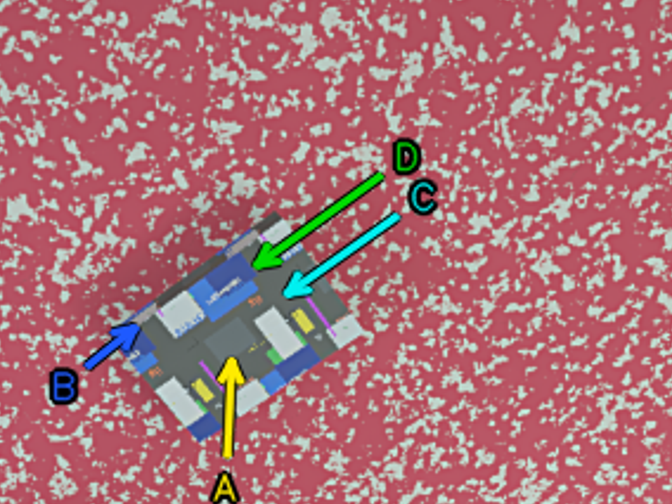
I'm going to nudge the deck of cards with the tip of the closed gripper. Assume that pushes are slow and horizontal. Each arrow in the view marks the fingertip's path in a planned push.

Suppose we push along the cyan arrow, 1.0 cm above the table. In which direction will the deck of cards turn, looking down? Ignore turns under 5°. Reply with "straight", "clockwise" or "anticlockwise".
straight
